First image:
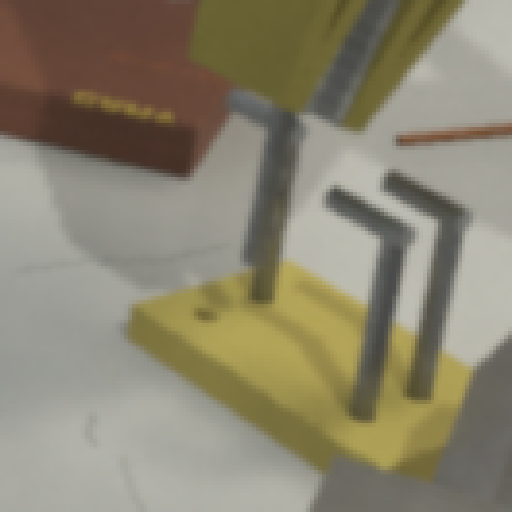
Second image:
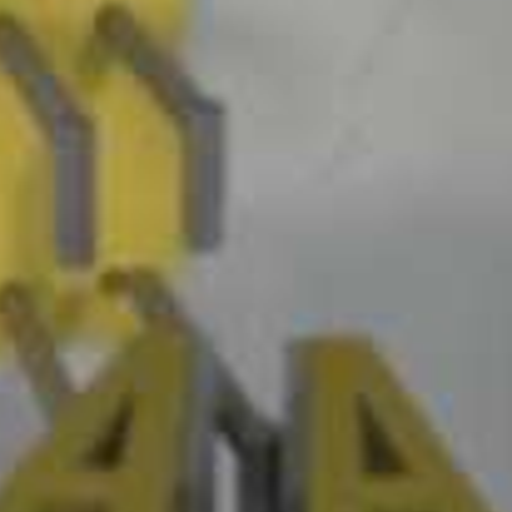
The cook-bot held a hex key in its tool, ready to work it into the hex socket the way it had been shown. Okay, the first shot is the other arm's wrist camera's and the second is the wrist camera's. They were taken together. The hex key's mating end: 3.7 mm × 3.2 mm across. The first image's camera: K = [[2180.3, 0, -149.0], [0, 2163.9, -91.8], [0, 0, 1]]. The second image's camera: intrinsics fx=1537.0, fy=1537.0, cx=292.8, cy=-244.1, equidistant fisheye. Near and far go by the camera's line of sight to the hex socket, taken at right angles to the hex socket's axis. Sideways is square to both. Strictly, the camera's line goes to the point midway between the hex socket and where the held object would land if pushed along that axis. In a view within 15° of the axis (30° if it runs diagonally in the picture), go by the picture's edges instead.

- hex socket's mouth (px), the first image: x=206, y=315
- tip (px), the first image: x=254, y=263
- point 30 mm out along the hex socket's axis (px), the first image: x=237, y=120
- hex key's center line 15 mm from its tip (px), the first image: x=273, y=165
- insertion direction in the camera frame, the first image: [-0.09, 0.94, 0.32]
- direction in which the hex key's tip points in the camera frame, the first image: [-0.11, 0.93, 0.34]
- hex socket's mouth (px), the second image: x=113, y=282
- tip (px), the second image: x=140, y=279
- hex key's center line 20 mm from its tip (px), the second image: x=211, y=382
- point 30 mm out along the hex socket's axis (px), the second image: x=212, y=442
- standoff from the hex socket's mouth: 11.2 mm
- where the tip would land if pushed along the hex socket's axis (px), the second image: x=107, y=228
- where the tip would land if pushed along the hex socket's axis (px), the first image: x=242, y=335
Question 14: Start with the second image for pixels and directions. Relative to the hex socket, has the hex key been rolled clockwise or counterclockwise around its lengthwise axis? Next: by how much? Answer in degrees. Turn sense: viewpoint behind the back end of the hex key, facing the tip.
Unclear from this view: somewhere between 18 deg clockwise and 17 deg counterclockwise. I'd look again from closer, or from another side.
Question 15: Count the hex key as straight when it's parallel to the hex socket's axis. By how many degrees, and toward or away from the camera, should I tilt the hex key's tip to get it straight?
2 degrees, toward the camera.
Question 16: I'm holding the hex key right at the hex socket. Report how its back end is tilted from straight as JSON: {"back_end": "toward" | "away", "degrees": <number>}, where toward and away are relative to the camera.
{"back_end": "toward", "degrees": 2}
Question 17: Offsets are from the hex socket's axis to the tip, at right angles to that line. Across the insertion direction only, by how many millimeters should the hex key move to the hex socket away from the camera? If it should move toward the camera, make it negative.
+6.1 mm
